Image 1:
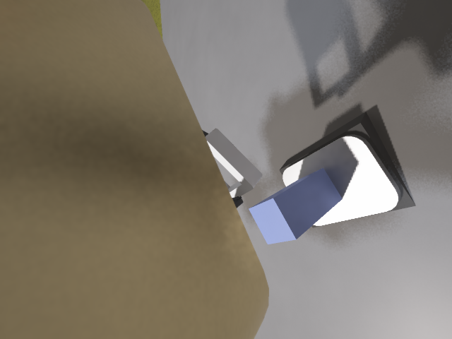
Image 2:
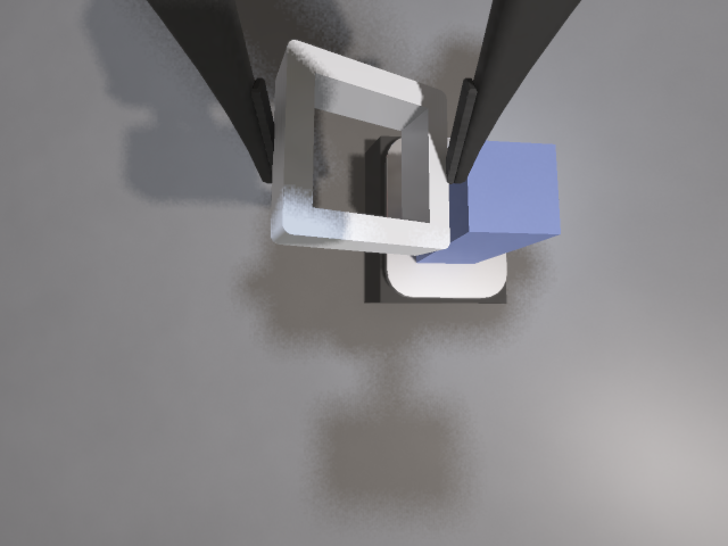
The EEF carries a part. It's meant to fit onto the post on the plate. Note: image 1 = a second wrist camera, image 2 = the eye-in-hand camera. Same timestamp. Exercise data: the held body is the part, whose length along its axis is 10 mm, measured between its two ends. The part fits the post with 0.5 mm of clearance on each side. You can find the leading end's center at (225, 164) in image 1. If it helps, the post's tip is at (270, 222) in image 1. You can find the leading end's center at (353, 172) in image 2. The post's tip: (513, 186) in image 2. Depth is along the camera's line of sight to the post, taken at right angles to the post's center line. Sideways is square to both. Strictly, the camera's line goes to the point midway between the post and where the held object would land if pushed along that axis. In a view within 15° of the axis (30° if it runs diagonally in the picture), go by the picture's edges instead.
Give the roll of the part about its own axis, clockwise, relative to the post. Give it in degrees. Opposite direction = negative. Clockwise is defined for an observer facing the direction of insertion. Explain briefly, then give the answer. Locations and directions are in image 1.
Across its leading end, its midline runs from (203, 143) to (246, 185)
Matched to the post, that would run from (203, 143) to (246, 186)
So it's rolled about 0°
Final answer: 0
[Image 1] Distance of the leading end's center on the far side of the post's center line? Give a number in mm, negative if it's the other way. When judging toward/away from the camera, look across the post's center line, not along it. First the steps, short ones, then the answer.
Image 1: leading end at (225, 164), post at (270, 222)
Image 2: leading end at (353, 172), post at (513, 186)
Let g be the gap along the axis, d the offset away from image 1's camera, and s the offset downward in image 1
s ≈ -39.5 mm
In image 1 it looks 1.6 mm out along the axis: 0.78 g + 0.62 d + 0.13 s = 1.6
In image 2 it looks -22.9 mm out along the axis: 0.57 g - 0.48 d + 0.67 s = -22.9
Solving: g = 7.5 mm, d = 1.5 mm
Final answer: 1.5
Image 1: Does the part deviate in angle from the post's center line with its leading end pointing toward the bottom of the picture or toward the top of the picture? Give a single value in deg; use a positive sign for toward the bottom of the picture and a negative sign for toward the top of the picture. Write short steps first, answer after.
Leading end at (225, 164)
10 mm back along its center line: (214, 175)
If it were straight, that would be at (210, 170)
The difference has a component of 6.6 px toward the bottom of the picture
At about 1.86 px/mm, that's 6.6 / 1.86 = 3.5 mm
Its back end leans asin(3.5 / 10) = 20° that way, so its leading end points toward the top of the picture
Final answer: -20
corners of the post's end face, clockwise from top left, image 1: (248, 208), (273, 198), (296, 239), (267, 244)
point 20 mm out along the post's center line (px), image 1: (244, 240)
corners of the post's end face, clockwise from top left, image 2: (466, 139), (555, 144), (560, 234), (469, 231)
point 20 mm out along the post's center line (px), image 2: (569, 148)
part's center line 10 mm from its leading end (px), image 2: (375, 153)
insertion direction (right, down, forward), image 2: [-0.09, 0.11, 0.99]
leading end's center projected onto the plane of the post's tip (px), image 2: (351, 185)
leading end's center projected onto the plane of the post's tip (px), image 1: (235, 161)
